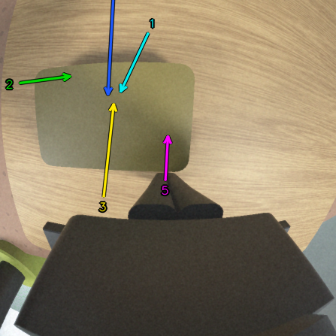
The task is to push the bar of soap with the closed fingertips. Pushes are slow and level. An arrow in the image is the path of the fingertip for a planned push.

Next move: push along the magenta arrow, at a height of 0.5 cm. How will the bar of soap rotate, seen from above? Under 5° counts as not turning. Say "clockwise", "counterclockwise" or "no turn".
counterclockwise
